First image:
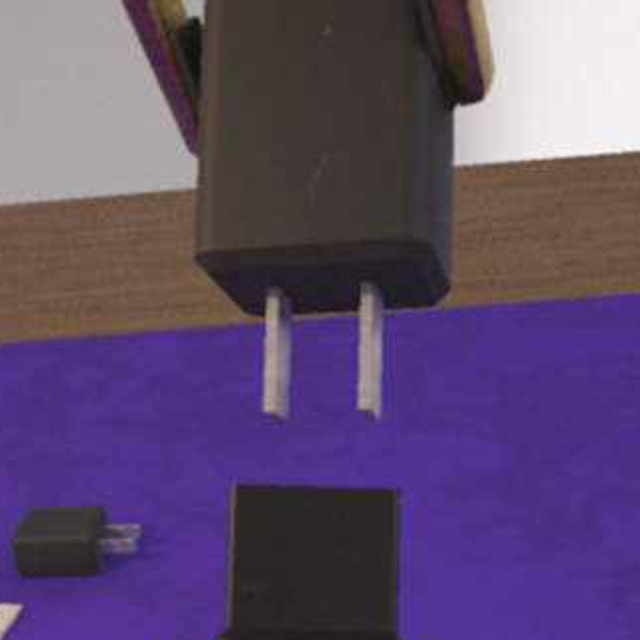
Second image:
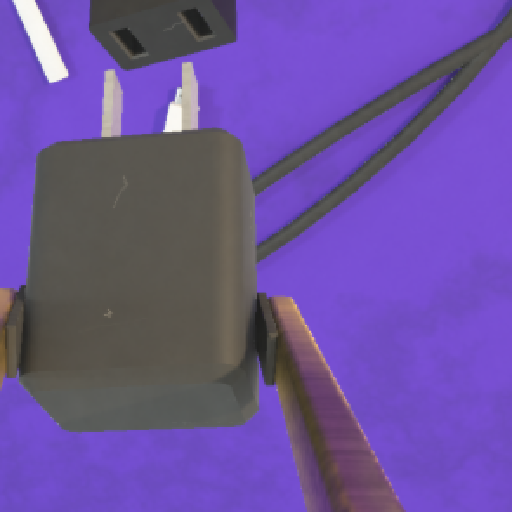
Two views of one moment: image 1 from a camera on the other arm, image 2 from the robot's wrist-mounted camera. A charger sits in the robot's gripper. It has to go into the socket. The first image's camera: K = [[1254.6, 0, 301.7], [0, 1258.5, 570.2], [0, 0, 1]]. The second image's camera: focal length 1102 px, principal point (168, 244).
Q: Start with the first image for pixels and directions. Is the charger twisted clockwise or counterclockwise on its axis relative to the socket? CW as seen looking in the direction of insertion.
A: Clockwise

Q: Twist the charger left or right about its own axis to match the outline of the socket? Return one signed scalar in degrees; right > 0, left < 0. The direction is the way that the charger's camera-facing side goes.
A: 15

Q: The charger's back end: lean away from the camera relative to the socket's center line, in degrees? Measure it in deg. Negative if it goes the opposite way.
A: 0

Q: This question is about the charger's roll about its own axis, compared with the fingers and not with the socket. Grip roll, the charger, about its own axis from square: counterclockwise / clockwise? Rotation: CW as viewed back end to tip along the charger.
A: Counterclockwise

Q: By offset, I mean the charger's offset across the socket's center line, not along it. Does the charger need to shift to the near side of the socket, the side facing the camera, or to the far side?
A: far

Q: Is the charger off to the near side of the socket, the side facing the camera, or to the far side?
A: near

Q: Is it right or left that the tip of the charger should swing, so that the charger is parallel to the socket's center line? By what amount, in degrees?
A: 0°
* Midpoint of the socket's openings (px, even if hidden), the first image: (315, 495)
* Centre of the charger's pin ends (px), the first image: (322, 417)
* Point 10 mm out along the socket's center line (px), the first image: (317, 421)
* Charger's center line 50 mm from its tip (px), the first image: (332, 56)
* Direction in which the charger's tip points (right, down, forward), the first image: [-0.03, 0.99, -0.11]
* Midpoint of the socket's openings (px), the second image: (162, 34)
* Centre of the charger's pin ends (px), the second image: (151, 76)
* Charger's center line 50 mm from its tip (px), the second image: (143, 364)
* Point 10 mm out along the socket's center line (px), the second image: (161, 83)
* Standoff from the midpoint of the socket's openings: 9.9 mm
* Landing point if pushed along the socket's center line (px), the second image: (153, 27)
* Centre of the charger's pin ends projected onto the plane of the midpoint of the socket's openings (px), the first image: (319, 492)

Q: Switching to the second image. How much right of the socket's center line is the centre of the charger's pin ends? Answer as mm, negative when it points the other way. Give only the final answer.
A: -1.6

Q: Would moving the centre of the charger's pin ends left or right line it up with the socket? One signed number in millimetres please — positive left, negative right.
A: -1.6

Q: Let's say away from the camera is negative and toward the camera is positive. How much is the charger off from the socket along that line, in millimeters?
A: +1.9 mm
